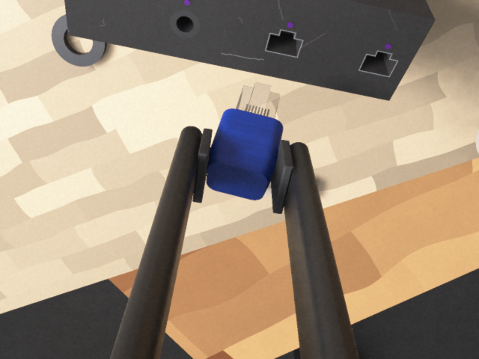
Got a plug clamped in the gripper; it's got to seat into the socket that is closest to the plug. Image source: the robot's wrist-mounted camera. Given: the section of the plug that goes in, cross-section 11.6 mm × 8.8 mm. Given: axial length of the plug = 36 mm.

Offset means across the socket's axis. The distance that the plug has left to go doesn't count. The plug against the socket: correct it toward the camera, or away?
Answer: away
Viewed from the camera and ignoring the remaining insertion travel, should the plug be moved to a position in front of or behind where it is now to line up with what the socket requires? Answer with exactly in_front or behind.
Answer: behind
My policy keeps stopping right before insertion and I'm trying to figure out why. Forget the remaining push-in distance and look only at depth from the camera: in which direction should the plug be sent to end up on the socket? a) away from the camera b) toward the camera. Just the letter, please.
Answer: a
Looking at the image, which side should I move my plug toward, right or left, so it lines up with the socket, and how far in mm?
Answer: Right, 7.6 mm
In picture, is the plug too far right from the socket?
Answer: No
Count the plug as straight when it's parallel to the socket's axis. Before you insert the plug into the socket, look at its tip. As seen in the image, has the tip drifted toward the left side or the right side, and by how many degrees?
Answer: The right side, 8.0 degrees
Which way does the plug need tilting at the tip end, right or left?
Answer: Left
